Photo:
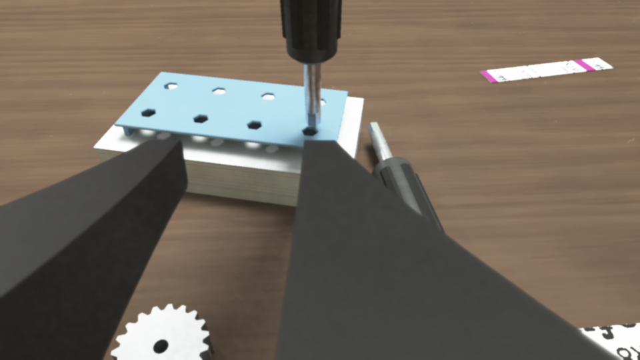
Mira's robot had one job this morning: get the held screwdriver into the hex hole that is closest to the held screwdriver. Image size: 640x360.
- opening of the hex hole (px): [309, 131]
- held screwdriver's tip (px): [313, 122]
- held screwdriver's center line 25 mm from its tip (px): [312, 86]
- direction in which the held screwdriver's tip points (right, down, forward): [0.00, 0.65, 0.76]
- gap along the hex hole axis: 4 mm
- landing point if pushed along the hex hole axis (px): [313, 128]
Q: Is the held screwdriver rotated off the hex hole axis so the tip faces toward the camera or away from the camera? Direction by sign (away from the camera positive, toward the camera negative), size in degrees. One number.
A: 7
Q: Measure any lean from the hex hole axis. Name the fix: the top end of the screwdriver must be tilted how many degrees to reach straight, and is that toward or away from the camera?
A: 7 degrees away from the camera
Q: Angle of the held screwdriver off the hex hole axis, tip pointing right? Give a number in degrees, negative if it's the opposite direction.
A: 1
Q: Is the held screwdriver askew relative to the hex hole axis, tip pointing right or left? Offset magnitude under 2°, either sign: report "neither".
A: neither
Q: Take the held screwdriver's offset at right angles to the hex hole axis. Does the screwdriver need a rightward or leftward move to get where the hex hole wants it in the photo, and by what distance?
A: Leftward, 2 mm
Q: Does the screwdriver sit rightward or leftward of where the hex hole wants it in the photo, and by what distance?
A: Rightward, 2 mm
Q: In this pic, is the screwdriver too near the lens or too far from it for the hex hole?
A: Too far
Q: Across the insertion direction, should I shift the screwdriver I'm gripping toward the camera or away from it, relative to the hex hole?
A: I should shift it toward the camera.
